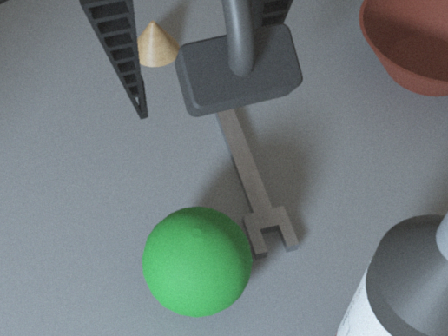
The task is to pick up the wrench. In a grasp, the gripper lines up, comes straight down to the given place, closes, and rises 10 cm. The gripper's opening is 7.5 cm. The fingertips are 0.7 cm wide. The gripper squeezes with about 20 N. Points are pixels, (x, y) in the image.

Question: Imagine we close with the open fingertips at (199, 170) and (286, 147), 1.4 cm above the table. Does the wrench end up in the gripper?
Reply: No.
